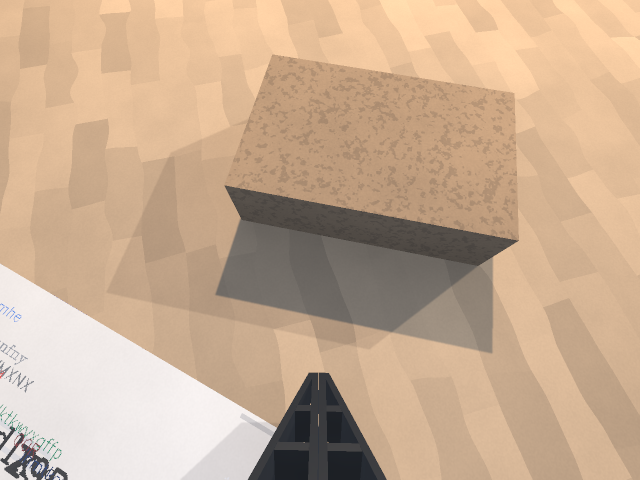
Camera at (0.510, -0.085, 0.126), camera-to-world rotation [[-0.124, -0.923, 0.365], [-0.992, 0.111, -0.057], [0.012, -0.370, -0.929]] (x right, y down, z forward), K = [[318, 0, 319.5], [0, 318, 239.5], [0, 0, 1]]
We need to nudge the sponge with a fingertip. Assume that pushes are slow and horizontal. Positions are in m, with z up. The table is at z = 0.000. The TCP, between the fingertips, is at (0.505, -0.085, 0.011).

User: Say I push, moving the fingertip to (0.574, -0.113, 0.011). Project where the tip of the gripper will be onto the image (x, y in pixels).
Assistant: (365, 192)

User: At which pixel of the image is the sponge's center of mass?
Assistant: (373, 158)

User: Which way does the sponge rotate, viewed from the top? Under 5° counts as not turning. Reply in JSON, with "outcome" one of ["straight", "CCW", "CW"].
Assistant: {"outcome": "straight"}

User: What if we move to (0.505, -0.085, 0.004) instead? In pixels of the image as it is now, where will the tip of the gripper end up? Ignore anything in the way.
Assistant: (318, 382)

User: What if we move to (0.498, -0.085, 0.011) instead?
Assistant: (321, 408)
